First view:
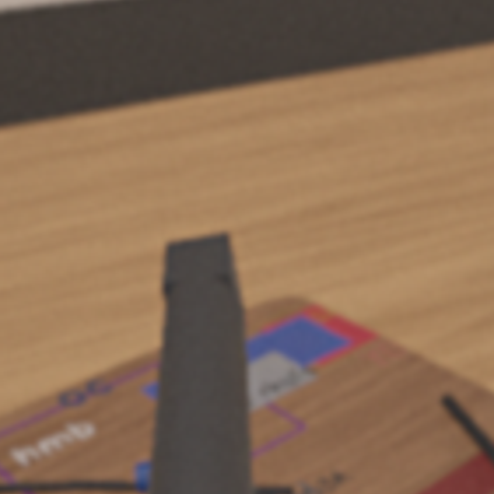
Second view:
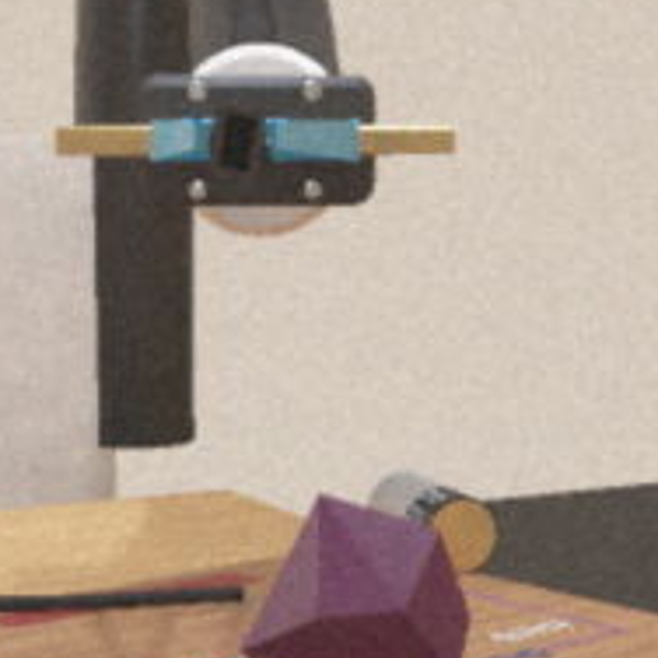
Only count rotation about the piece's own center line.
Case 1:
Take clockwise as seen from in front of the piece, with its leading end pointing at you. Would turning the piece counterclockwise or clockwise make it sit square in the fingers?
counterclockwise

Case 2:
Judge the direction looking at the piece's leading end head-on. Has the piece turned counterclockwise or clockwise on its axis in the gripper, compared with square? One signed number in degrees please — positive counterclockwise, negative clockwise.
-9

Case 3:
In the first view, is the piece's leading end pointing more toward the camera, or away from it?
away
